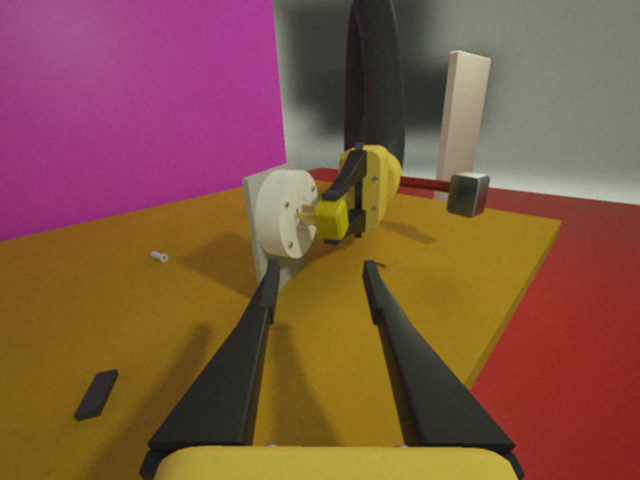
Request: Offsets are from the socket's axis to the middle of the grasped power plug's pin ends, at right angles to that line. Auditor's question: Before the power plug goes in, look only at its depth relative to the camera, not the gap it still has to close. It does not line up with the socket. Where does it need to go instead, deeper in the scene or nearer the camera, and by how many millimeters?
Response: Deeper in the scene, 5.0 mm
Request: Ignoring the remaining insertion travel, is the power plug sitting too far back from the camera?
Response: No.
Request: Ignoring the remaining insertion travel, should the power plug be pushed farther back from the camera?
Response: Yes.
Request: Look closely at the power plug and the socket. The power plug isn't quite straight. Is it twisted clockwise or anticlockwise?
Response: anticlockwise
